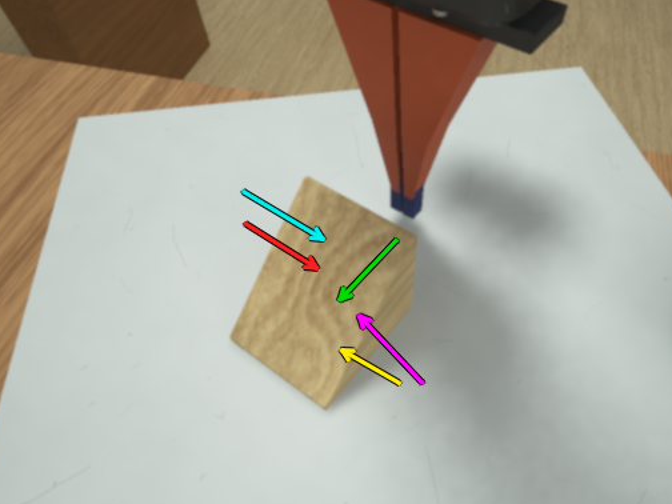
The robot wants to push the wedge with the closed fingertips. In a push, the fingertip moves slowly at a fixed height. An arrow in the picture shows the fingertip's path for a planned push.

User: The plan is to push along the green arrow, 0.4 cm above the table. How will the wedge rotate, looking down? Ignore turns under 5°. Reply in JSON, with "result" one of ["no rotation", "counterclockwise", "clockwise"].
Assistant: {"result": "no rotation"}
